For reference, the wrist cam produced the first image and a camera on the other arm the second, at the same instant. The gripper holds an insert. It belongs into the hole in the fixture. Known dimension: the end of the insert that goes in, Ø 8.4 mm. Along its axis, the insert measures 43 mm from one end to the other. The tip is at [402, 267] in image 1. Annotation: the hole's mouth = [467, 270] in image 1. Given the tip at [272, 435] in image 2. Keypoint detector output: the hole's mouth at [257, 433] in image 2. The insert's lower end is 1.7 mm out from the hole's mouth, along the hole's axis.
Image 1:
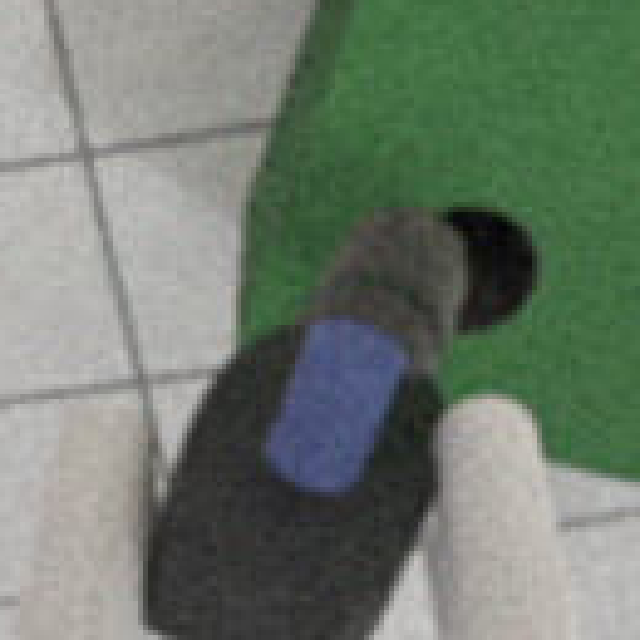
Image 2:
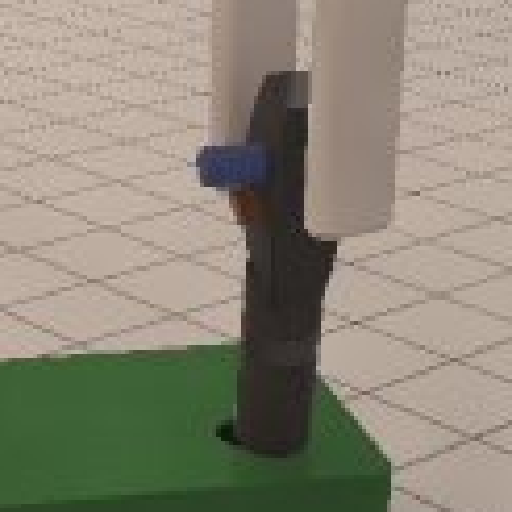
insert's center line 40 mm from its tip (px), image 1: [260, 582]
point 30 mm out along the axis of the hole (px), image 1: [521, 544]
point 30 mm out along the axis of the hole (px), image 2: [268, 176]
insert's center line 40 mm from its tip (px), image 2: [297, 115]
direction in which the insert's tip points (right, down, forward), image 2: [-0.04, 0.86, 0.51]
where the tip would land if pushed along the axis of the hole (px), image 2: [271, 449]
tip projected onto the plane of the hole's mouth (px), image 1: [400, 255]

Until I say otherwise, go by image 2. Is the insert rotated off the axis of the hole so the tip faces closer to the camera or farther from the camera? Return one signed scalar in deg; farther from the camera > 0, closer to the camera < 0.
14

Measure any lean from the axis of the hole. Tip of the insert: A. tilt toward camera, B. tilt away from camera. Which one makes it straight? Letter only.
A

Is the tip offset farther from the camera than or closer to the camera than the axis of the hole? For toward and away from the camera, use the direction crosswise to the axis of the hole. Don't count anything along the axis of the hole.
closer

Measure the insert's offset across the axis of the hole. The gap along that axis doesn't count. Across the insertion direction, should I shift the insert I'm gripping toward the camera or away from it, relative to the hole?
I should shift it away from the camera.

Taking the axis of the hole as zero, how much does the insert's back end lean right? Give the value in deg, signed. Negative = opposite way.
1

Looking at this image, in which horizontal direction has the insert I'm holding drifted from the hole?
To the right.

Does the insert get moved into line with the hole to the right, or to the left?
left

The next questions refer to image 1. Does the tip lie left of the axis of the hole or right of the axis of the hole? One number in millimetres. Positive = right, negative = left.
-4.1

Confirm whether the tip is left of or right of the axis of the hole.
left

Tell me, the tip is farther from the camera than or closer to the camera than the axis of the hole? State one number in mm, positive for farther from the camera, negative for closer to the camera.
-1.9

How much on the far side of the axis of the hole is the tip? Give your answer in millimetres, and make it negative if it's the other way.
-1.9
